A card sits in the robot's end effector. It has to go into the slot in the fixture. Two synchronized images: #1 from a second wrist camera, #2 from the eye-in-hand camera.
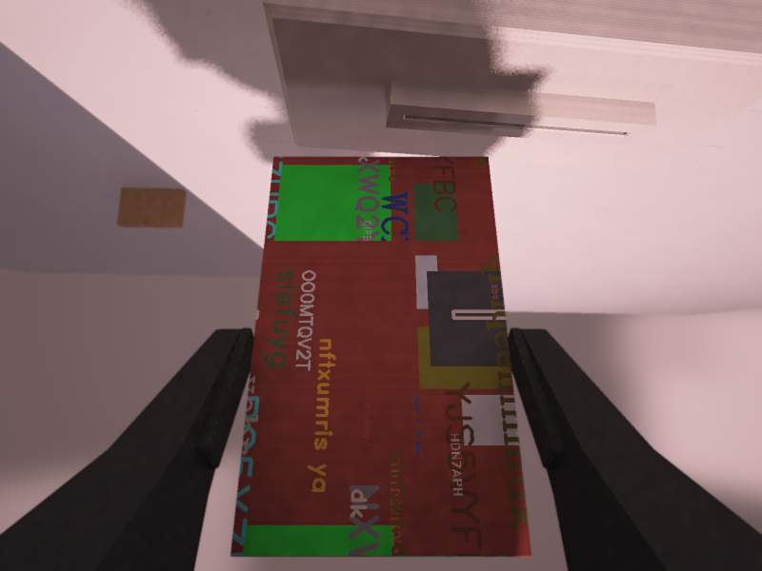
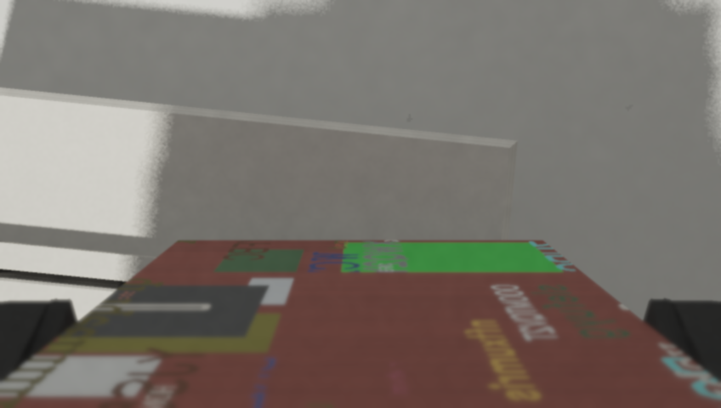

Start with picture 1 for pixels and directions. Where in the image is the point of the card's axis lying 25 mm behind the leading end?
(380, 247)
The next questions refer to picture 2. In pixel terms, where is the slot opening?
(147, 287)
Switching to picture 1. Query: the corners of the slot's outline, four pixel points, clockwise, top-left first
(409, 116), (625, 133), (620, 136), (408, 119)
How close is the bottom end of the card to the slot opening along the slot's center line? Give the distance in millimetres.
5.0 mm
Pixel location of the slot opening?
(518, 126)
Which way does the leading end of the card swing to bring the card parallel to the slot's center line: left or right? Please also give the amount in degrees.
2.9° right
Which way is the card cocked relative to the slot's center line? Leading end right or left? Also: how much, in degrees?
2.9° left
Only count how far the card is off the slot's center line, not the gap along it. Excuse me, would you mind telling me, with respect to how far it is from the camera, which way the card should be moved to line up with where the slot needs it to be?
Nearer the camera
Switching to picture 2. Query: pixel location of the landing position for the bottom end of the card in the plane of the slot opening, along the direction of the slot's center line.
(359, 242)
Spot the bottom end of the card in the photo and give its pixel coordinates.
(360, 242)
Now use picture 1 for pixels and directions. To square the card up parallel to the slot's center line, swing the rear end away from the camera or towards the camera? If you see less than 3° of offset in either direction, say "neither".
away
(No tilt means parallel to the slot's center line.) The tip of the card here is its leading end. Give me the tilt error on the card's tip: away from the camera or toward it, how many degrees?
Away from the camera, 10.0°
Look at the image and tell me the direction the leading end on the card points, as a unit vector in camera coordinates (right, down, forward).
[0.00, -0.94, 0.33]
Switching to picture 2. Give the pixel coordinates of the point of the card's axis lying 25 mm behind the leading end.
(360, 278)
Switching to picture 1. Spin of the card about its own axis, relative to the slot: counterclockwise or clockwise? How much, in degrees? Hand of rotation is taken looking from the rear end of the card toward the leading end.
5.9° counterclockwise
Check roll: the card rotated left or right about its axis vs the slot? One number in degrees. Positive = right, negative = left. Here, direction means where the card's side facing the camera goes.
-5.9
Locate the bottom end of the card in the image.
(380, 157)
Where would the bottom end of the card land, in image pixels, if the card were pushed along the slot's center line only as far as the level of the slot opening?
(381, 139)
